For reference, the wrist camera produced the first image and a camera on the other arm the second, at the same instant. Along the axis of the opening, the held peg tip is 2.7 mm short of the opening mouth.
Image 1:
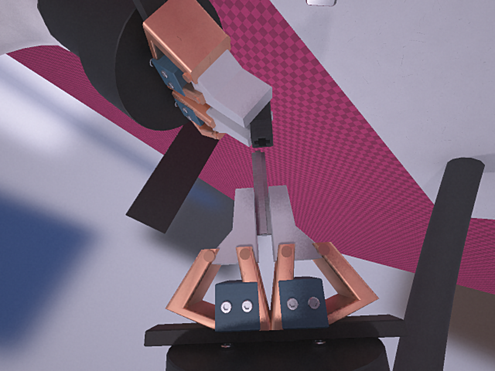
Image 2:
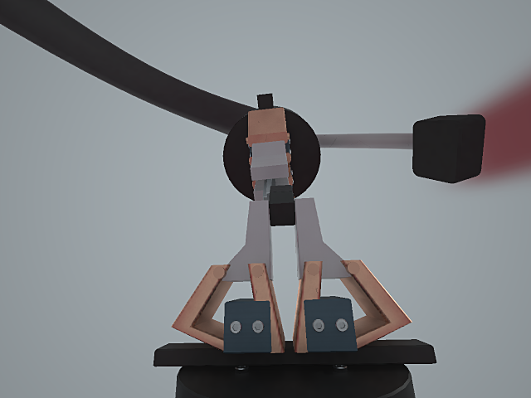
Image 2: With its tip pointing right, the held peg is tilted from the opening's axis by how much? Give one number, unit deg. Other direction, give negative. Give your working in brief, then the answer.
Tip at (269, 198)
30 mm back along its center line: (270, 181)
If it were straight, that would be at (270, 182)
The difference has a component of 0.4 px left
At about 1.53 px/mm, that's 0.4 / 1.53 = 0.3 mm
Its back end leans asin(0.3 / 30) = 1° that way, so its tip points right
So: 1
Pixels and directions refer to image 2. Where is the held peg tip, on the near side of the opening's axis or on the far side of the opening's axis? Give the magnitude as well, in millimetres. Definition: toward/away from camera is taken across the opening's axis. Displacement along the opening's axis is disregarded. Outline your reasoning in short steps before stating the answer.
Image 2: tip at (269, 198), opening at (281, 195)
Image 1: tip at (258, 153), opening at (262, 142)
Let g be the gap along the axis, d the offset away from image 2's camera, and s the offset to the right in image 2
s ≈ -6.3 mm
In image 2 it looks -1.7 mm out along the axis: 0.36 g - 0.93 d - 0.06 s = -1.7
In image 1 it looks 5.6 mm out along the axis: 0.86 g + 0.05 d - 0.5 s = 5.6
Solving: g = 2.7 mm, d = 3.3 mm
So: far side, 3.3 mm
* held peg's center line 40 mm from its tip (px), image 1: (263, 226)
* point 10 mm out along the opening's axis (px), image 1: (263, 159)
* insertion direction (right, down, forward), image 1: [-0.03, -0.94, 0.34]
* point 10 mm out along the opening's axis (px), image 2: (280, 188)
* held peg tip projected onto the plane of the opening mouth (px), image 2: (269, 200)
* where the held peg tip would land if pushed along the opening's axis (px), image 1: (257, 148)
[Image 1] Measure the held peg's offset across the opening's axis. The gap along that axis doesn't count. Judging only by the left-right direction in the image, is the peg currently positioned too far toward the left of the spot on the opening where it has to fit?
Yes
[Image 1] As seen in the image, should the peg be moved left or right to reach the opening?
Right
